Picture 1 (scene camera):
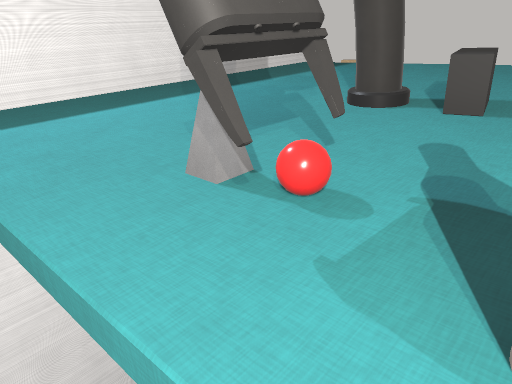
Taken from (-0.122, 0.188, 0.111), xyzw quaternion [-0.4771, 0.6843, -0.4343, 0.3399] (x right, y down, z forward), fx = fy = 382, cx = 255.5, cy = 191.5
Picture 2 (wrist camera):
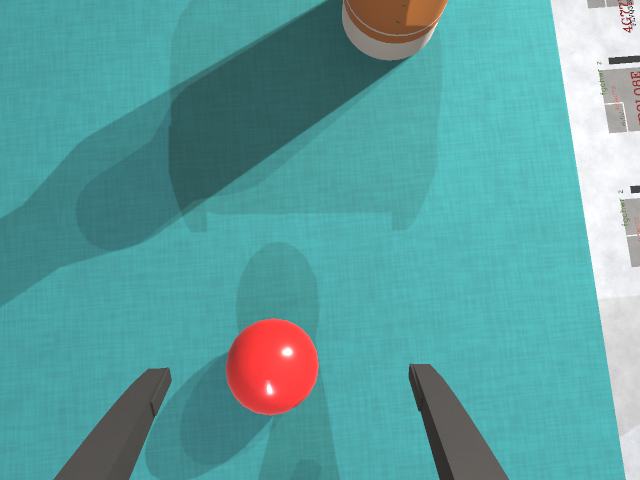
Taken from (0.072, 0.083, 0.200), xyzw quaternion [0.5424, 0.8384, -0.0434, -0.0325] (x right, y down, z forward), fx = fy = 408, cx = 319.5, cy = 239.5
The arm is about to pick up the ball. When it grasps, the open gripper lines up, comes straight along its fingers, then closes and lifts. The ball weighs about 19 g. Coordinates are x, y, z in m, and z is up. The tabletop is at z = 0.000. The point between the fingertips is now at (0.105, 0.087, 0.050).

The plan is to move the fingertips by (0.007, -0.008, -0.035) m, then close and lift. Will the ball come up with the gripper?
Yes

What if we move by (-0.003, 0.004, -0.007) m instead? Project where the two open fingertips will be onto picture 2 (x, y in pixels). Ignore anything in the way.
(190, 367) and (416, 363)
